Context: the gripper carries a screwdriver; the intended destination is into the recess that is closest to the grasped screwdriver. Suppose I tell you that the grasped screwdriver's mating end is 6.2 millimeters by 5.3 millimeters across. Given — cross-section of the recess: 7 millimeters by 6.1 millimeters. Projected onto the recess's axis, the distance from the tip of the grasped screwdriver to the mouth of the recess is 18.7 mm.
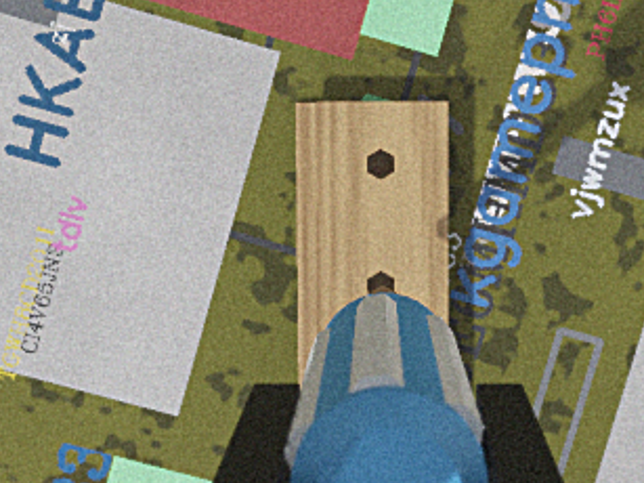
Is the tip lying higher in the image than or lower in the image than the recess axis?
Higher
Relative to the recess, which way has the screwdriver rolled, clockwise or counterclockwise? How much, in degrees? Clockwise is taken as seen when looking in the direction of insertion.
0°
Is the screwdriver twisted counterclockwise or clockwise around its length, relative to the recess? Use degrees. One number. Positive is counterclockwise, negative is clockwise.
0
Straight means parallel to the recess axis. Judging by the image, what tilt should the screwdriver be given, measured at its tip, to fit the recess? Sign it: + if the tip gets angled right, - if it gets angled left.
-2°
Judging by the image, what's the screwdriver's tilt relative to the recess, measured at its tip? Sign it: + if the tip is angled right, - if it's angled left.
2°
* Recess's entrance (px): [381, 286]
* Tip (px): [382, 299]
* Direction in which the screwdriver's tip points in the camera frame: [-0.01, -0.08, 1.00]
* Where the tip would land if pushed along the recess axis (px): [379, 282]
